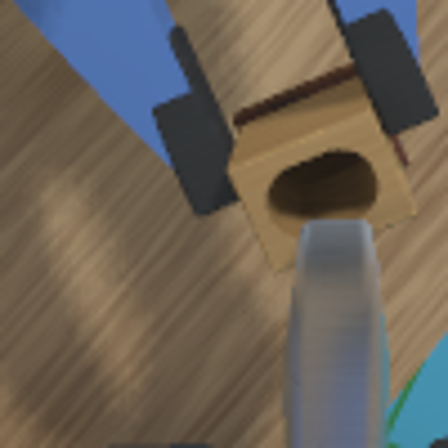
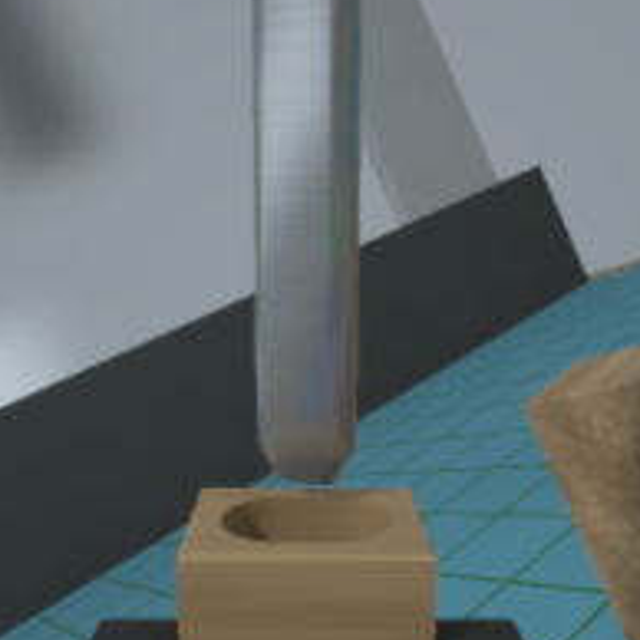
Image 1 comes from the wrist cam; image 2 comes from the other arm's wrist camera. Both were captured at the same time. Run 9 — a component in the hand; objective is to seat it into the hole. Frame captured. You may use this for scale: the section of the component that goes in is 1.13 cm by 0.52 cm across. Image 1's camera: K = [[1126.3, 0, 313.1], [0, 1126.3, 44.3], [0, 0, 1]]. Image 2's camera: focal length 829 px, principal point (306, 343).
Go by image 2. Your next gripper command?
Tilt the component's tail end 3 deg away from the camera, pivoting on its leading end. Turn it 22 deg counterclockwise, as seen from its tail end. Move the component 5.4 mm toward the camera. Then guide it straight in.

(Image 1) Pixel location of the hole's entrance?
(322, 194)

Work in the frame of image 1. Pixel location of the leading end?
(336, 229)

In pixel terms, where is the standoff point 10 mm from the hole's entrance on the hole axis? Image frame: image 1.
(322, 211)

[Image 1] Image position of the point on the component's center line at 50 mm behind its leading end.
(336, 342)

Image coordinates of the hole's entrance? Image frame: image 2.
(306, 518)

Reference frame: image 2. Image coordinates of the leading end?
(306, 477)

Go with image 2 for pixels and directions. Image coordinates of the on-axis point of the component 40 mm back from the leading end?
(306, 102)

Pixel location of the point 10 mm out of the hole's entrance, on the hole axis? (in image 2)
(306, 426)

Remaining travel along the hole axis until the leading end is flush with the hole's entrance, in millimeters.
2.5 mm

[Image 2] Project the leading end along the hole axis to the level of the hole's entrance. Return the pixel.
(306, 499)

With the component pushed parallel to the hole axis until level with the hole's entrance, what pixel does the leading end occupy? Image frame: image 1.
(336, 225)

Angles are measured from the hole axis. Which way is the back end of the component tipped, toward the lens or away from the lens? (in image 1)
Toward the lens

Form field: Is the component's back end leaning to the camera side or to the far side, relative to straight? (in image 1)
The back end leans 2° to the camera side.

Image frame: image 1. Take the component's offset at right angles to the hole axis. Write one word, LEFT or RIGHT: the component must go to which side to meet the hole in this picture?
LEFT

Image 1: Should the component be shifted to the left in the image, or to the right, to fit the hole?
It should be shifted to the left.
